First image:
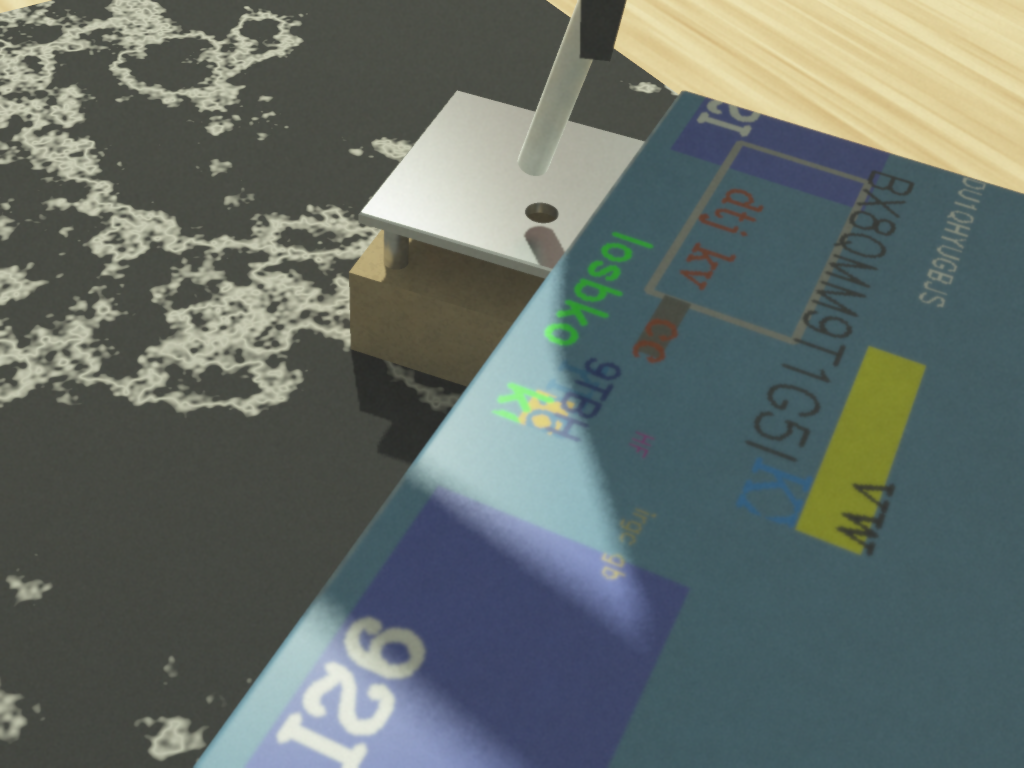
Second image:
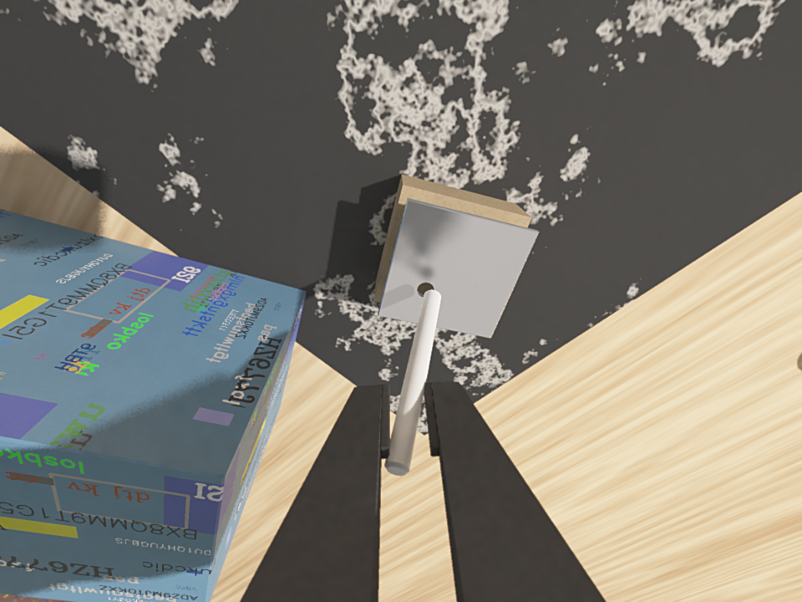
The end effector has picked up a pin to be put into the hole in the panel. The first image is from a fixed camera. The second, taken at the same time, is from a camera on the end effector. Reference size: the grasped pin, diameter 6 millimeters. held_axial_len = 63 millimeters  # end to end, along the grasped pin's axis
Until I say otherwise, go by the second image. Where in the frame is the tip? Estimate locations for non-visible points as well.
(432, 295)
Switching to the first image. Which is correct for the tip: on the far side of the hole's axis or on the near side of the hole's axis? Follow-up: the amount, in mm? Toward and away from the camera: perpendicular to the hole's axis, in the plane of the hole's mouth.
far side, 1.9 mm
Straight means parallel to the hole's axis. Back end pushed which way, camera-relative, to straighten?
Away from the camera.
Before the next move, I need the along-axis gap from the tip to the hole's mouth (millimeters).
9.4 mm
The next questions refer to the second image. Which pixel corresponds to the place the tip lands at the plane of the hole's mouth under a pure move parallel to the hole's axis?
(430, 283)
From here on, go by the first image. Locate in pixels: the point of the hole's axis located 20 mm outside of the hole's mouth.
(551, 125)
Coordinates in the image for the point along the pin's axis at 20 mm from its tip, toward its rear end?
(560, 94)
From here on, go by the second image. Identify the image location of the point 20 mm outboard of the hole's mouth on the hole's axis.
(430, 317)
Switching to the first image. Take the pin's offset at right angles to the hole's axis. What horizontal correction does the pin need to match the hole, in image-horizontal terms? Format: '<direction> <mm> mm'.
right 2.8 mm
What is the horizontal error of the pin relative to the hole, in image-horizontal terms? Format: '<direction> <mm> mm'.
left 2.8 mm
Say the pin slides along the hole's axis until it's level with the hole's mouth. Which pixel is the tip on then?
(528, 205)
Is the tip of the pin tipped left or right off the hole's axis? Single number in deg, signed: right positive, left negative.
-10.9
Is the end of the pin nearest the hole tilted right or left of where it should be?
left
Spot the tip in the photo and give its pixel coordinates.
(532, 166)
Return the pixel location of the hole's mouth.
(541, 212)
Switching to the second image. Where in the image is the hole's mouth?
(425, 290)
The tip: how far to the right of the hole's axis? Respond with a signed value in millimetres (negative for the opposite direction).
2.3
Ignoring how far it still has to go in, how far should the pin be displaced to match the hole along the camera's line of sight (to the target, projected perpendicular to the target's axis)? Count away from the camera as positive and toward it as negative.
+2.5 mm
